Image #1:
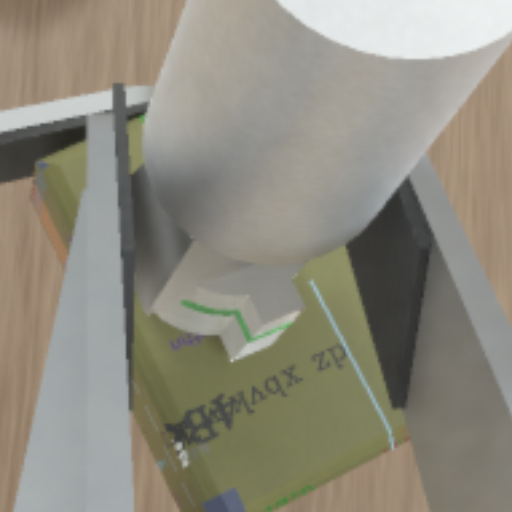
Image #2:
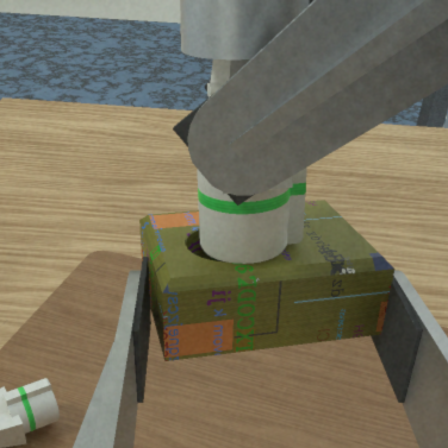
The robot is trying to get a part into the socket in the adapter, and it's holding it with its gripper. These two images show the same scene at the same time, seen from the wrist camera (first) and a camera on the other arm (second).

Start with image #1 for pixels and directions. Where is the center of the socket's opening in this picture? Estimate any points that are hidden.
(216, 231)

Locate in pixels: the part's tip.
(206, 258)

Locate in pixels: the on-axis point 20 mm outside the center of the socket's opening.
(247, 187)

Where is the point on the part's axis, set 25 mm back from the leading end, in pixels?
(240, 196)

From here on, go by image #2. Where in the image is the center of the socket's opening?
(229, 241)

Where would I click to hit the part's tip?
(243, 243)

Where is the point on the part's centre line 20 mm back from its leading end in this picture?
(243, 157)

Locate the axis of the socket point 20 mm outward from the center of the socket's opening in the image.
(231, 156)

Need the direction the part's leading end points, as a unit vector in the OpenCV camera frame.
[0.04, 0.85, 0.53]

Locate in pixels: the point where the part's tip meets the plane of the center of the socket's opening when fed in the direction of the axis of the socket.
(243, 245)

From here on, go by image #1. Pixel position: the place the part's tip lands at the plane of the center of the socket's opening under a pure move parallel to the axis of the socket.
(205, 259)

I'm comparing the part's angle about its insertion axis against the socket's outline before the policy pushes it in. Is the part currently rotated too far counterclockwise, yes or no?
No.

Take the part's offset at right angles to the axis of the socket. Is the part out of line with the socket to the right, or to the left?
left

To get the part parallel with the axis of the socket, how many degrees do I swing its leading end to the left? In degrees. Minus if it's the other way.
1

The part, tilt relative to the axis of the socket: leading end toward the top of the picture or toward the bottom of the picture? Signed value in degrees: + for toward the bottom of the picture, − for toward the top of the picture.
2

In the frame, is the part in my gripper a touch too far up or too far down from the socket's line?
down

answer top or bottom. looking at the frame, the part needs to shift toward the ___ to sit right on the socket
top
